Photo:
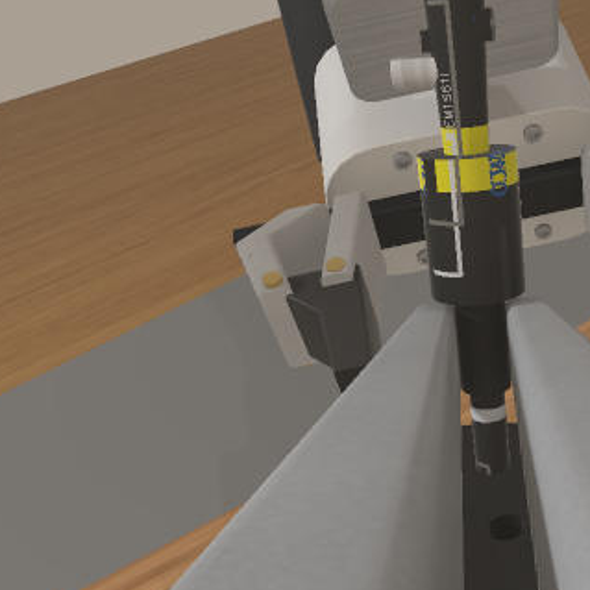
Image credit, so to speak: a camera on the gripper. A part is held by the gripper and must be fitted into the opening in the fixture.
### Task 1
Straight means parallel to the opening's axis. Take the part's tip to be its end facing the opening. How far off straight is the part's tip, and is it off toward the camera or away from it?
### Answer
10°, toward the camera

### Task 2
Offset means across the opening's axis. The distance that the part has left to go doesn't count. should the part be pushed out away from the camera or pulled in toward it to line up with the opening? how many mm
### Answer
pulled in toward the camera, 2.2 mm

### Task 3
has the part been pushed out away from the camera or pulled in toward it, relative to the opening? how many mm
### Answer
pushed out away from the camera, 2.2 mm

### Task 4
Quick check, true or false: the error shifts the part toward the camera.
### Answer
False

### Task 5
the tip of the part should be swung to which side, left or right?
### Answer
right

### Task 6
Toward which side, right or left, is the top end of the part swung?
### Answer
right
